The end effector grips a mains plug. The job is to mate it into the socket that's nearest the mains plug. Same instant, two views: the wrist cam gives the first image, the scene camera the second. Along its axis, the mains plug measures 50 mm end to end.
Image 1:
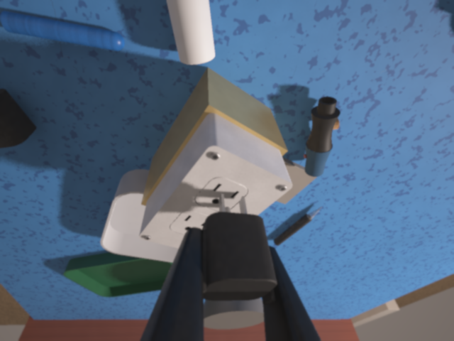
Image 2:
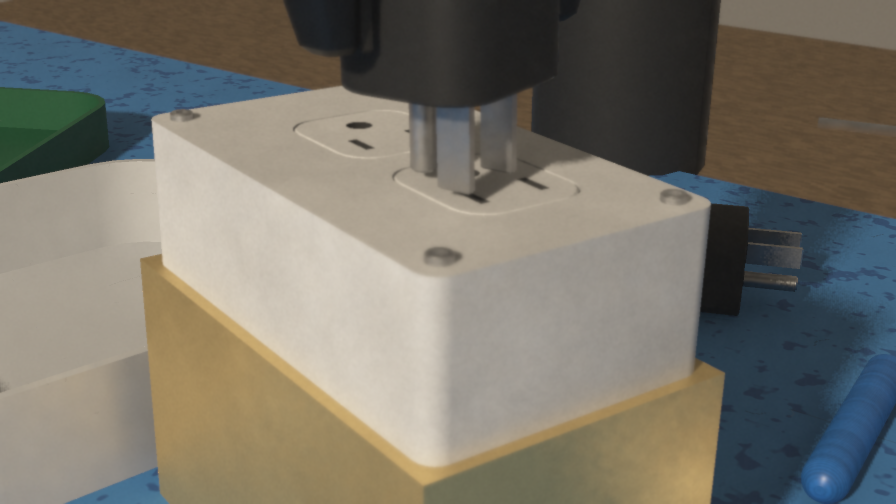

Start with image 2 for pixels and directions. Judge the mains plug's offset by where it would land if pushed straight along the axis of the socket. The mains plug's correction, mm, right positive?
5.6 mm
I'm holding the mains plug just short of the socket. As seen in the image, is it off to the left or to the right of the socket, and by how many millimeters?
To the left, 5.6 mm
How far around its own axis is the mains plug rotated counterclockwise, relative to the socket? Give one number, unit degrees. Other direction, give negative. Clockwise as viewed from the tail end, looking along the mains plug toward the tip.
19.6
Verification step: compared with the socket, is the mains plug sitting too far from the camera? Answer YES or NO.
NO
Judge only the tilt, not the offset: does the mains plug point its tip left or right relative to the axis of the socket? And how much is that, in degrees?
Right, 1.7 degrees
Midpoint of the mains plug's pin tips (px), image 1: (229, 202)
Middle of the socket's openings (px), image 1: (221, 195)
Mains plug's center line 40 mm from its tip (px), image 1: (236, 269)
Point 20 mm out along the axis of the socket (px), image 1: (223, 224)
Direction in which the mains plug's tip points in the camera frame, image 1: [-0.08, -0.71, 0.69]
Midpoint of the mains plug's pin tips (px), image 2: (452, 175)
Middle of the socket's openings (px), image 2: (485, 182)
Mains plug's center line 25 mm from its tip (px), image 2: (450, 27)
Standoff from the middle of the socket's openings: 2.1 mm
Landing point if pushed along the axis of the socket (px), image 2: (452, 186)
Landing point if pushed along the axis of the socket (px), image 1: (228, 200)
